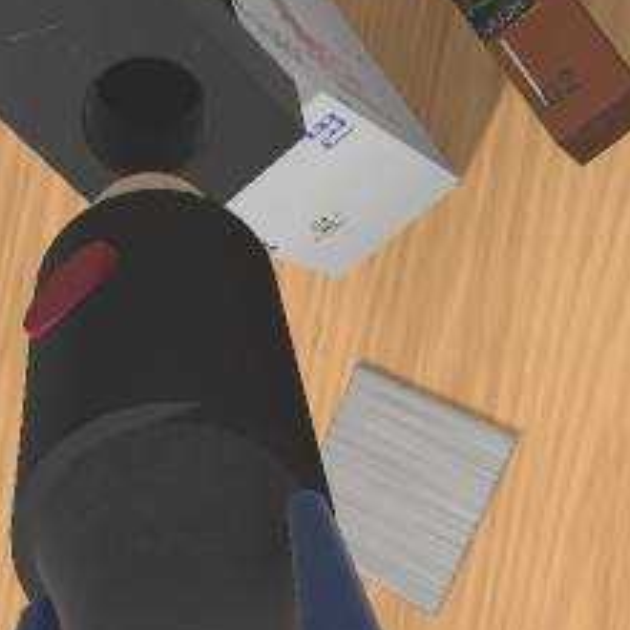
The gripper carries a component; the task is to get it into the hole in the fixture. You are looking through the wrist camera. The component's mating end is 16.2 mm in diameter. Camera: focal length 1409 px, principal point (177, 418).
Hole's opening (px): (147, 119)
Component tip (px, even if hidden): (151, 233)
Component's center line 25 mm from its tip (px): (157, 326)
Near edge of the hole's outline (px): (149, 58)
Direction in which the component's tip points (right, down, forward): [-0.05, -0.51, 0.86]
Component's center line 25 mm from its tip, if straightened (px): (147, 334)
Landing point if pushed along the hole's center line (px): (154, 139)
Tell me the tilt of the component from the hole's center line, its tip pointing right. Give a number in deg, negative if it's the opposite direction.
-2
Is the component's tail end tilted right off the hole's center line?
Yes
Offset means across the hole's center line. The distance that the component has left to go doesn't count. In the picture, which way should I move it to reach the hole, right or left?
left
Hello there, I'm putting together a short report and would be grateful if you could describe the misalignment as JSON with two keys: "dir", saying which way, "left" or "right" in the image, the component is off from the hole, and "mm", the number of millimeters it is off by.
{"dir": "right", "mm": 1}
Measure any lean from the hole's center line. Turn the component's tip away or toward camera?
toward
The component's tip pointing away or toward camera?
away
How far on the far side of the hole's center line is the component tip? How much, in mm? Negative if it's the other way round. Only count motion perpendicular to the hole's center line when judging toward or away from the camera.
3
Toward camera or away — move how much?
3 mm toward the camera.
